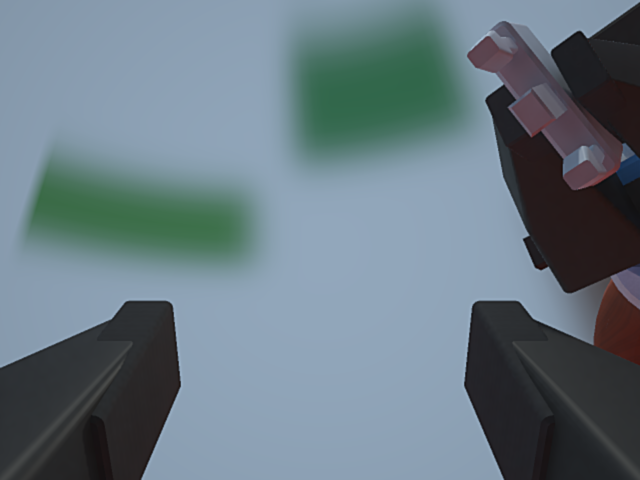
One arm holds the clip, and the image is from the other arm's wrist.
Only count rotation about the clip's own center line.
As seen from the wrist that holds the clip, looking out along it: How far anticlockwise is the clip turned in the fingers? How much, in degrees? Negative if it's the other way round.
-4.2
